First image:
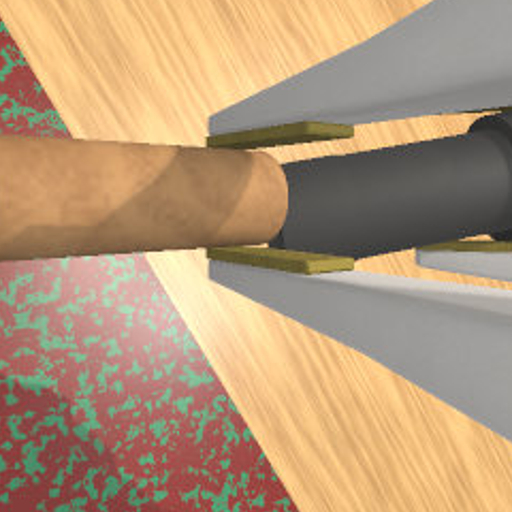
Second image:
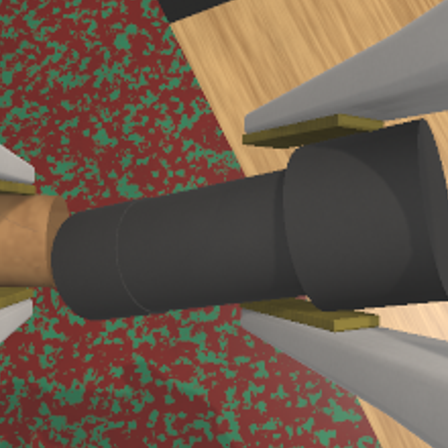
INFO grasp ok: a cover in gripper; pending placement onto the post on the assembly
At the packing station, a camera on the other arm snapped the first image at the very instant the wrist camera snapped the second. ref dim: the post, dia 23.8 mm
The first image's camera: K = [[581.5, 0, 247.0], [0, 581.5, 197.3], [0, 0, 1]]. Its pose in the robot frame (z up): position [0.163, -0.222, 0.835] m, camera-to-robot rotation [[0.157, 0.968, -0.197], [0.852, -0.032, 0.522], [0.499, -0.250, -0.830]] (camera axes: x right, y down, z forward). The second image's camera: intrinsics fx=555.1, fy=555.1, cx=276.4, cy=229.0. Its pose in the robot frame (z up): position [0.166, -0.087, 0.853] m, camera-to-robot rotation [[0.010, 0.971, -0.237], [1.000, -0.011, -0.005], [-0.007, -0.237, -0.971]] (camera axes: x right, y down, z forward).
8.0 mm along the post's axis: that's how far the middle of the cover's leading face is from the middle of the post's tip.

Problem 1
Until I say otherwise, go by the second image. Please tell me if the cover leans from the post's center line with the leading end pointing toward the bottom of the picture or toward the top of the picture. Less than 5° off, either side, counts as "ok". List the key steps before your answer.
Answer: Leading end at (93,265)
50 mm back along its center line: (259,238)
If it were straight, that would be at (279,267)
The difference has a component of 28.2 px toward the top of the picture
At about 3.94 px/mm, that's 28.2 / 3.94 = 7.2 mm
Its back end leans asin(7.2 / 50) = 8° that way, so its leading end points toward the bottom of the picture
Final answer: Down
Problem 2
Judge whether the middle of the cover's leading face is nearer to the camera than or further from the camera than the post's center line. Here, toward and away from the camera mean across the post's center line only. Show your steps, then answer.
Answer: The second image: leading end at (93,265), post at (59,241)
The first image: leading end at (270,221), post at (256,197)
Let g be the gap along the axis, d the offset away from the second image's camera, and s the offset downward in the second image
s ≈ 6.1 mm
In the second image it looks 8.8 mm out along the axis: 0.97 g + 0.25 d - 0.01 s = 8.8
In the first image it looks 3.6 mm out along the axis: 0.77 g - 0.63 d + 0.04 s = 3.6
Solving: g = 8.0 mm, d = 4.4 mm
Final answer: Further
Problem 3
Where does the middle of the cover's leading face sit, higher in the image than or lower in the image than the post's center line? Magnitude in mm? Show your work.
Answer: Leading end at (93,265), post at (59,241)
Gap along the axis ≈ 8.0 mm
Pushed straight on, it lands at (62,264)
Its miss has a component of 23.4 px toward the bottom of the picture
Scale that way ≈ 3.83 px/mm
Offset = 23.4 / 3.83 = 6.1 mm
Final answer: 6.1 mm lower
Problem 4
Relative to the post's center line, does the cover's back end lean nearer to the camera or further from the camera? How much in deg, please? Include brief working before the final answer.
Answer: If it were straight, the cover would be seen about 79° from end-on
It's seen about 47° from end-on
Its back end leans 79 - 47 = 32° nearer to the camera, so its leading end points further from the camera
Final answer: 32° nearer
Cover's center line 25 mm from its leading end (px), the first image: (359,205)
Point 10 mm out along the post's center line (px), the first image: (285,197)
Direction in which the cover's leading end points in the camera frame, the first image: [-0.98, 0.18, -0.12]
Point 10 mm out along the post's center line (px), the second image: (99,242)
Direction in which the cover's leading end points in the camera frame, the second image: [-0.90, 0.15, 0.41]
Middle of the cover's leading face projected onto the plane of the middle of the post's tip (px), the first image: (246,222)
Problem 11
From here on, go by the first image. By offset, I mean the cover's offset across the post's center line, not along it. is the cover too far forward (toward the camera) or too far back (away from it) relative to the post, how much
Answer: too far back, 4.1 mm
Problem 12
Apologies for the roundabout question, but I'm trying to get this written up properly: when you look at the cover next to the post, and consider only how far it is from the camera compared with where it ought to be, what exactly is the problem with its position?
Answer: It's too far from the camera
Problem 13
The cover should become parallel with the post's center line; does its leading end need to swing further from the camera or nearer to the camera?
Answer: Nearer
